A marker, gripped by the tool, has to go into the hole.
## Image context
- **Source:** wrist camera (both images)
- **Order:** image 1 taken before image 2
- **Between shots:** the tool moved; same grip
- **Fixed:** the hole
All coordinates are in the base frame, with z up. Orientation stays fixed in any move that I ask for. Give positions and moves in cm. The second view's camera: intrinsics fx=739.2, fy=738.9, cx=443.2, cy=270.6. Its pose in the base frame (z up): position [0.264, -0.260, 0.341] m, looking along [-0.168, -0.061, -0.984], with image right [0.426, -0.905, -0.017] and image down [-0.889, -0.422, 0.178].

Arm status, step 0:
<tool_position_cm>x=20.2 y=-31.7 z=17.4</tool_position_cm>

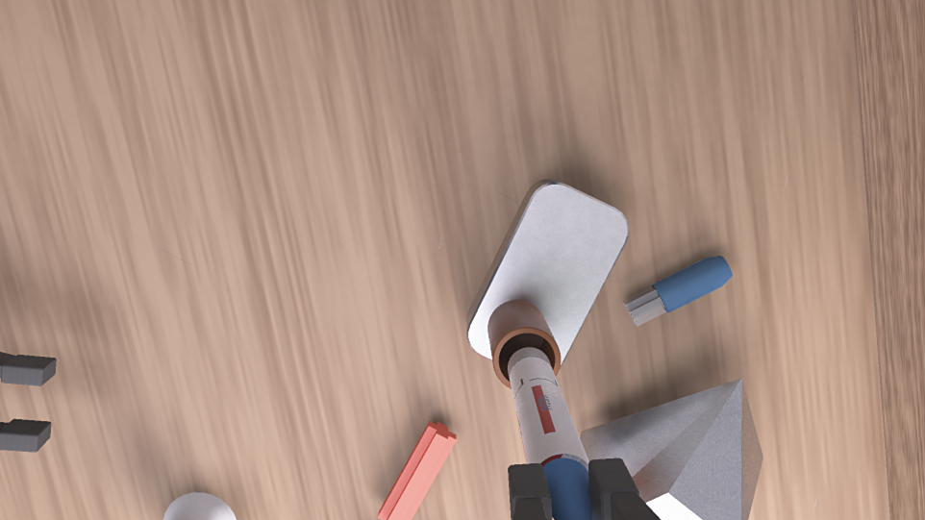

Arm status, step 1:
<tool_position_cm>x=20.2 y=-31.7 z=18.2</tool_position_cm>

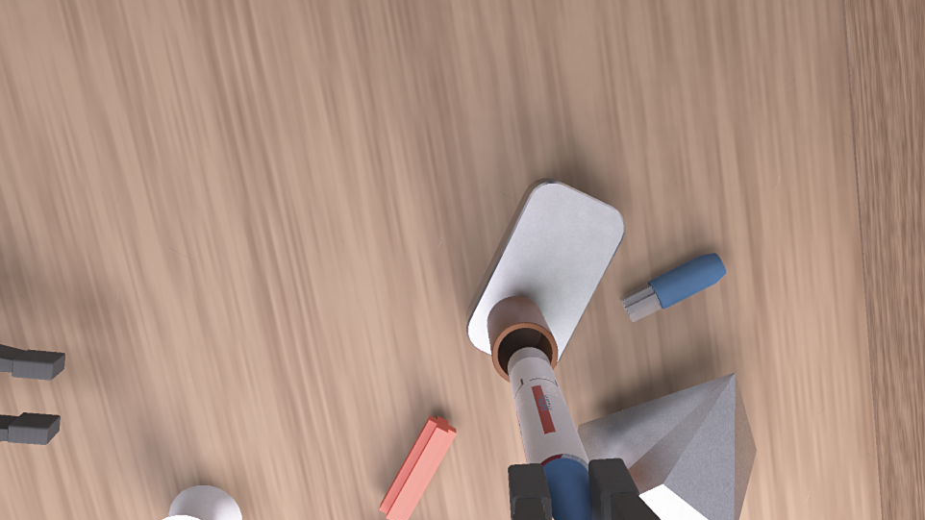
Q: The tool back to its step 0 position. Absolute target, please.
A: x=20.2 y=-31.7 z=17.4

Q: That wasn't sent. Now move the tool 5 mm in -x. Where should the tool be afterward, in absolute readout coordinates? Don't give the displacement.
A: x=19.7 y=-31.7 z=18.2
